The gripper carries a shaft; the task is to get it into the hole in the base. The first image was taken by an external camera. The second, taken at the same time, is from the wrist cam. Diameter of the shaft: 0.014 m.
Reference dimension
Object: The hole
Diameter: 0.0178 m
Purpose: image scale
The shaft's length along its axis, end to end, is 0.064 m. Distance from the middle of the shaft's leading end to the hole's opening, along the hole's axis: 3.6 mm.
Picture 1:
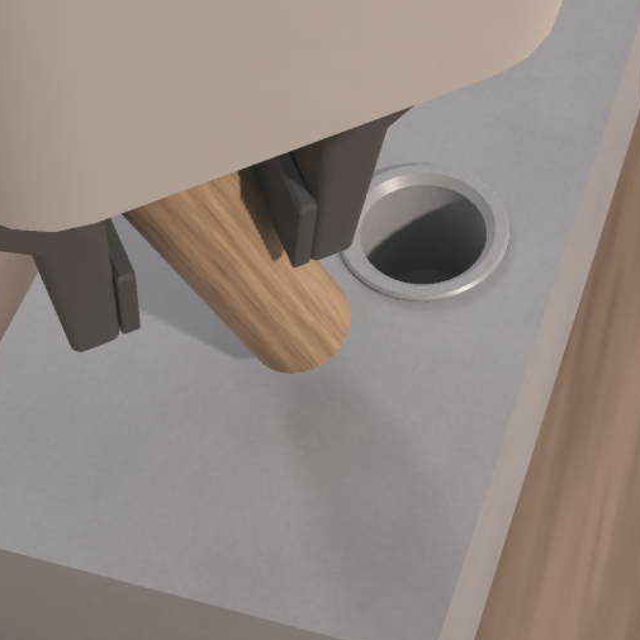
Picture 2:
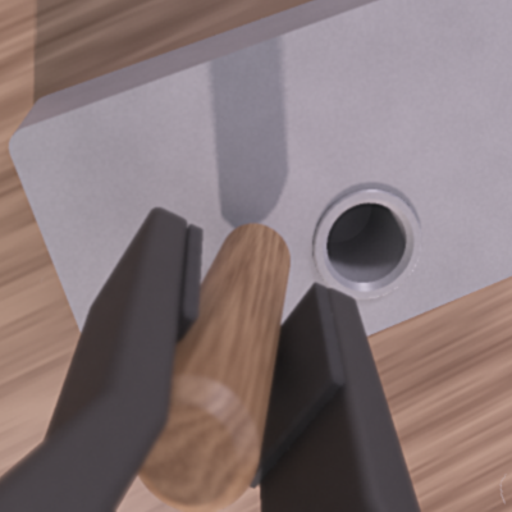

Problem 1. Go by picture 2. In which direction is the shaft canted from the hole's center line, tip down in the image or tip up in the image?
Down
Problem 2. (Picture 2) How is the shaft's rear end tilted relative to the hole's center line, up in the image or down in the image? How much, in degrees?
7.7° up
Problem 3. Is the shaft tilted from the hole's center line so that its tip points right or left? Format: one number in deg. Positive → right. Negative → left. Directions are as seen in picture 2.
17.1
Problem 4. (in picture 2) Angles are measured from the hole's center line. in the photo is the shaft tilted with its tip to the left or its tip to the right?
right
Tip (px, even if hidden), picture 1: (305, 330)
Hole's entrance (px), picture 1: (423, 228)
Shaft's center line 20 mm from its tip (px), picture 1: (246, 262)
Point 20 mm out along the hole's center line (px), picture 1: (419, 132)
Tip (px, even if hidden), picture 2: (256, 256)
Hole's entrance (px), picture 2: (368, 245)
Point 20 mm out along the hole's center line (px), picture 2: (409, 293)
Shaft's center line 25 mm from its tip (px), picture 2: (239, 305)
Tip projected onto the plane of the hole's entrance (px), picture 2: (252, 248)
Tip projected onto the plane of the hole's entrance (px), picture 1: (307, 345)
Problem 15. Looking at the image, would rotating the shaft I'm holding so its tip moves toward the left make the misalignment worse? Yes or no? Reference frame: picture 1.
No
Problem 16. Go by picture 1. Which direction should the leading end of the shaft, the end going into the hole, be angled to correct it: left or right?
left
